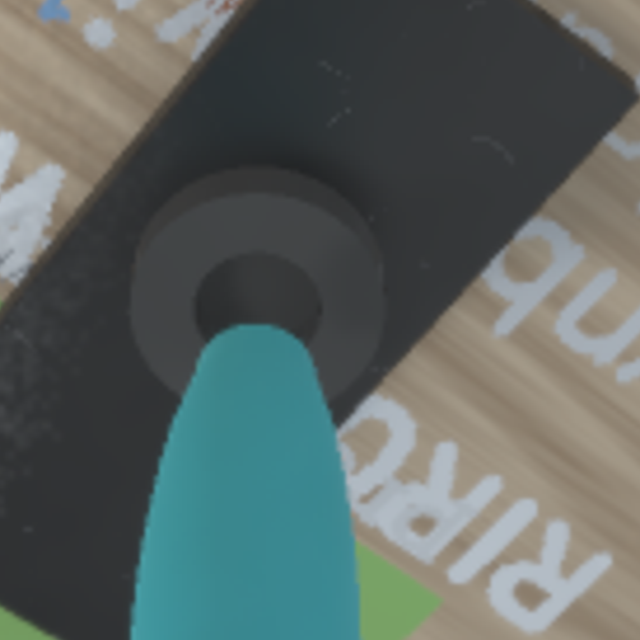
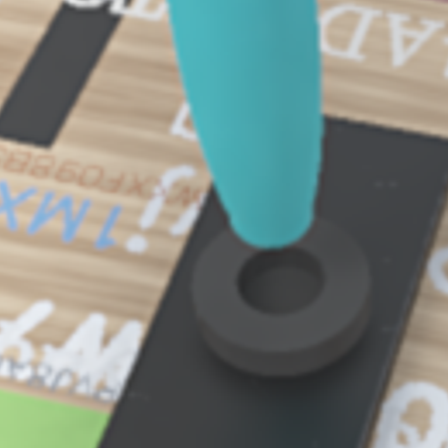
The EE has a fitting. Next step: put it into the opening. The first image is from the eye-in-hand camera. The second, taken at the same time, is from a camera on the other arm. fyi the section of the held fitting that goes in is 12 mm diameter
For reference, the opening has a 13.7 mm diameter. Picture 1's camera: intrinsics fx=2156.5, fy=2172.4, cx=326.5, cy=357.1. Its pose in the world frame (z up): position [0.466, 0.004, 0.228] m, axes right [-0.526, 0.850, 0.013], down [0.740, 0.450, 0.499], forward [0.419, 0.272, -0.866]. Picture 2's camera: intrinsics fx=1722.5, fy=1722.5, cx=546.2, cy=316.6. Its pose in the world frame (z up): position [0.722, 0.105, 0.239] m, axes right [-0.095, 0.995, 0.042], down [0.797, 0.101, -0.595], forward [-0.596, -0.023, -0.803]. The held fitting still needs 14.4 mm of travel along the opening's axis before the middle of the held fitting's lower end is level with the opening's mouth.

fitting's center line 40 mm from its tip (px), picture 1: (247, 614)
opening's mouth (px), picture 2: (281, 279)
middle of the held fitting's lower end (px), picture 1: (255, 373)
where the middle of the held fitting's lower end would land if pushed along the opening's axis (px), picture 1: (257, 304)
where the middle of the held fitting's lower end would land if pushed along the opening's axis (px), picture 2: (279, 276)
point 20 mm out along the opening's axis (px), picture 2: (269, 195)
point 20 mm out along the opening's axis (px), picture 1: (254, 408)
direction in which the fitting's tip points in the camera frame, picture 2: [-0.04, 0.59, 0.80]
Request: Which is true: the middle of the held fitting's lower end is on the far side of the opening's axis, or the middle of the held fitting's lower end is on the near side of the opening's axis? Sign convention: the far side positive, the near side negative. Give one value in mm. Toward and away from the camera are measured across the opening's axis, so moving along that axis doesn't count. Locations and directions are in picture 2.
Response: 0.6
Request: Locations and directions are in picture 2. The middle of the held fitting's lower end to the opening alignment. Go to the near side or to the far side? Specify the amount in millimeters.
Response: near side, 0.6 mm
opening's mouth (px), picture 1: (257, 309)
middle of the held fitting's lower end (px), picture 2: (271, 217)
